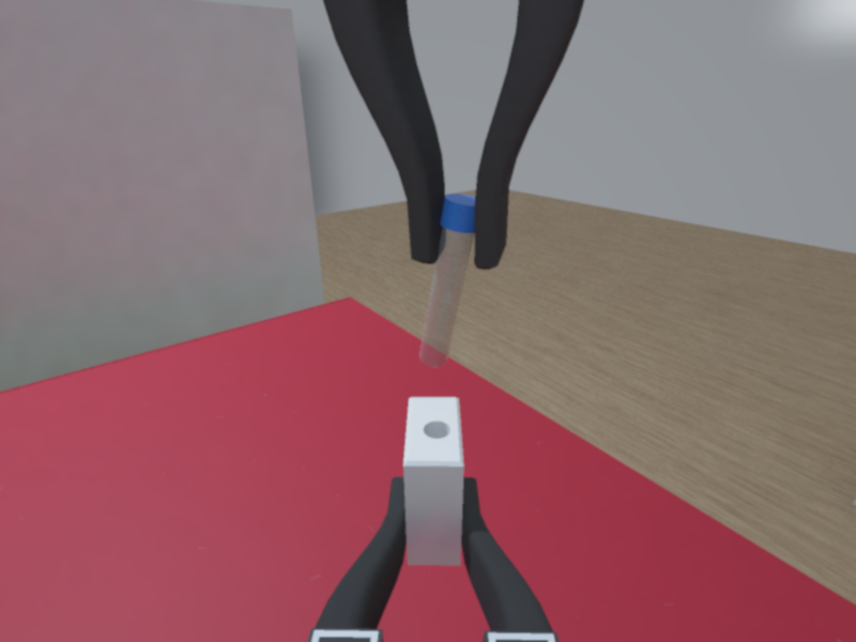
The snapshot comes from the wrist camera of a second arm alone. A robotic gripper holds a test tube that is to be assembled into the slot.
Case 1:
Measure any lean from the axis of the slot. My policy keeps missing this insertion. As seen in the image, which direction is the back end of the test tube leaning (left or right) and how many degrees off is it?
Right, 10 degrees
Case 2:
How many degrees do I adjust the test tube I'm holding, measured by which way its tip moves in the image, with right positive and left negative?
10°
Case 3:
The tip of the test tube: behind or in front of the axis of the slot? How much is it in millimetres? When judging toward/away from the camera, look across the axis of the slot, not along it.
0.6 mm behind
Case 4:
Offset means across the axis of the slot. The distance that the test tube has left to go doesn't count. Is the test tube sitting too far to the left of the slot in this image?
Yes
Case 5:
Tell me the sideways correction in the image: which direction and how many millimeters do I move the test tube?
Right, 1.3 mm
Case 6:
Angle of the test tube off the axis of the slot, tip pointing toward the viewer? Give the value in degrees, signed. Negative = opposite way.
-3
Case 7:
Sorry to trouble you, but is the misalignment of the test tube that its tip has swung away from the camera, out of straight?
Yes
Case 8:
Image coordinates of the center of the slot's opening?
(436, 429)
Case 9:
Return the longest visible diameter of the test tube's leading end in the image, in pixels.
25
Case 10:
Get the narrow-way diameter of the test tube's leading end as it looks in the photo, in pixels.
14
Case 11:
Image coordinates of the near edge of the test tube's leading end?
(432, 367)
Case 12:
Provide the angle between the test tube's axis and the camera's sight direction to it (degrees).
56
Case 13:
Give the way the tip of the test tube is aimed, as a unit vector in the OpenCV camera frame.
[-0.15, 0.86, 0.49]
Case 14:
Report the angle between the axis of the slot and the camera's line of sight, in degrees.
51
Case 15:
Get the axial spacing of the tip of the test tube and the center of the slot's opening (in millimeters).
26.9
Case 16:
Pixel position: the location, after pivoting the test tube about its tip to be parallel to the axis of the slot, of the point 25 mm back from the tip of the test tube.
(432, 285)
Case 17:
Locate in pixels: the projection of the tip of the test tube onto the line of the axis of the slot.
(437, 361)
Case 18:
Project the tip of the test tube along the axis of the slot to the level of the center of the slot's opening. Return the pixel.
(432, 428)
